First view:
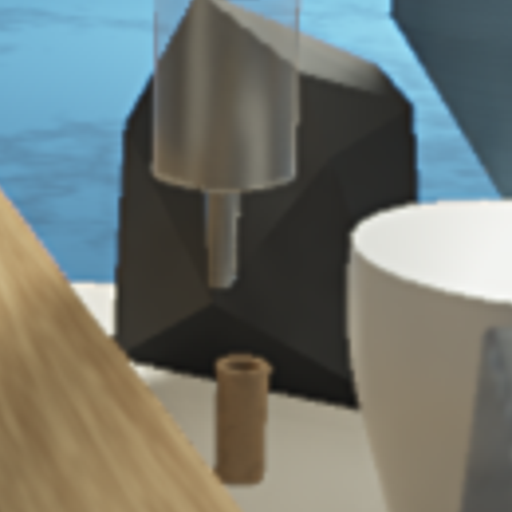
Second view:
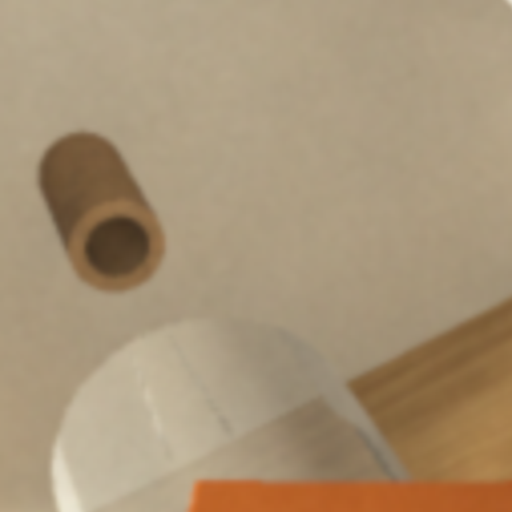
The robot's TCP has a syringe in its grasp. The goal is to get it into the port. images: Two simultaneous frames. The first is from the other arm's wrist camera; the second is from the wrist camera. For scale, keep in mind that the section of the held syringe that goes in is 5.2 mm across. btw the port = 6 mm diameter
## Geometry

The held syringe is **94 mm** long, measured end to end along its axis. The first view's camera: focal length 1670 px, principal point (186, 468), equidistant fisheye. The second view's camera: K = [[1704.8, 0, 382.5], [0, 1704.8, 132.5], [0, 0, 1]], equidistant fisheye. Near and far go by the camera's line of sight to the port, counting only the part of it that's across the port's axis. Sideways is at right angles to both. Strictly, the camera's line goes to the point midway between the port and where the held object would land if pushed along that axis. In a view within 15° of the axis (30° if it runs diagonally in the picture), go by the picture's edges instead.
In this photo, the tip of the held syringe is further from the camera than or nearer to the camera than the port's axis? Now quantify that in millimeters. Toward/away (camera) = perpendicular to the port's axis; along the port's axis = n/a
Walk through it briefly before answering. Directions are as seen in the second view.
The second view: tip at (154, 353), port at (117, 246)
The first view: tip at (220, 283), port at (242, 365)
Let g be the gap along the axis, d the offset away from the second view's camera, and s the offset to the right in the second view
s ≈ -1.2 mm
In the second view it looks 9.4 mm out along the axis: 0.4 g + 0.92 d + 0.01 s = 9.4
In the first view it looks 13.6 mm out along the axis: 0.94 g - 0.11 d - 0.32 s = 13.6
Solving: g = 14.5 mm, d = 3.9 mm
Answer: Further, 3.9 mm
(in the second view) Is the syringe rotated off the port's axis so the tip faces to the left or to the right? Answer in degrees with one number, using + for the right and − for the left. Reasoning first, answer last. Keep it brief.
Tip at (154, 353)
10 mm back along its center line: (180, 405)
If it were straight, that would be at (180, 405)
The difference has a component of 0.0 px to the right
At about 12.6 px/mm, that's 0.0 / 12.6 = 0.0 mm
Its rear end leans asin(0.0 / 10) = 0° that way
Answer: 0
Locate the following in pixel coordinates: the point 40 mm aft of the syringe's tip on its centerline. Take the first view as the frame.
(226, 47)
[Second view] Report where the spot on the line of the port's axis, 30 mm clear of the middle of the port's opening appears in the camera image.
(190, 389)
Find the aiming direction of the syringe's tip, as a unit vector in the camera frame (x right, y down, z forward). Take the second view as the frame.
[-0.32, -0.30, 0.90]
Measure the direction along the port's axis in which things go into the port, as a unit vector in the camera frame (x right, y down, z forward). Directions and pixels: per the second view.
[-0.32, -0.30, 0.90]
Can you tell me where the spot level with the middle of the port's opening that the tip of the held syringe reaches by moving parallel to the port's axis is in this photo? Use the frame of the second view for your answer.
(122, 287)
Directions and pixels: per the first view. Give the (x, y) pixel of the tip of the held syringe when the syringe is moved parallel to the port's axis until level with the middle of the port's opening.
(218, 364)
